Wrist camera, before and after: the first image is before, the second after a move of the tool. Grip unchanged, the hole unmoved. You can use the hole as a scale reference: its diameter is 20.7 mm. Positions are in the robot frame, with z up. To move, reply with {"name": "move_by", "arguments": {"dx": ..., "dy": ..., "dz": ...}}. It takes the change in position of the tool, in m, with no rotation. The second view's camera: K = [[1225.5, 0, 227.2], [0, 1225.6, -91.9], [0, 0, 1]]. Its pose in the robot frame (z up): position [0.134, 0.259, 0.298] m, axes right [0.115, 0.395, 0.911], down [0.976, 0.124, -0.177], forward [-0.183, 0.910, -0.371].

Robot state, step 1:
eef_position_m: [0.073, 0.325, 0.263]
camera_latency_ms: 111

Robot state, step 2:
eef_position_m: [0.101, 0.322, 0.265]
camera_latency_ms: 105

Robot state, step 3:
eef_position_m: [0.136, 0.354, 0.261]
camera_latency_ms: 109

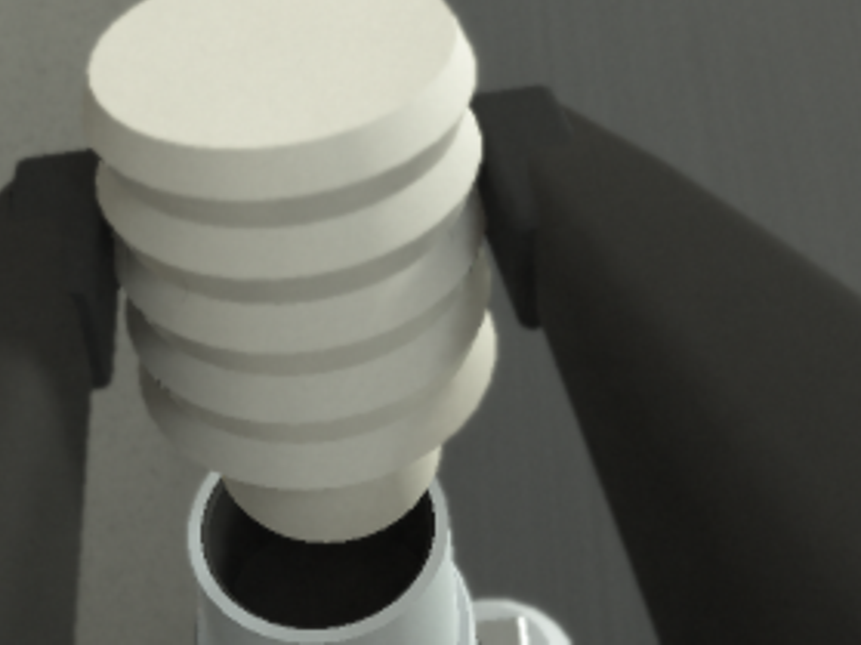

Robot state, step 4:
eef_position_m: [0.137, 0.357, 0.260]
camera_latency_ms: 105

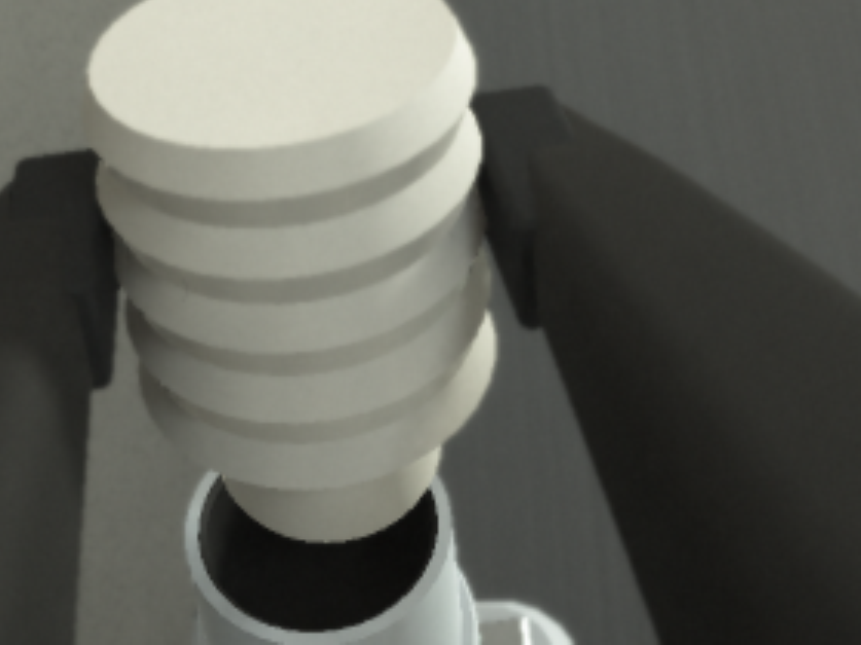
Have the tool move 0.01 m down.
{"name": "move_by", "arguments": {"dx": 0.000, "dy": 0.000, "dz": -0.010}}
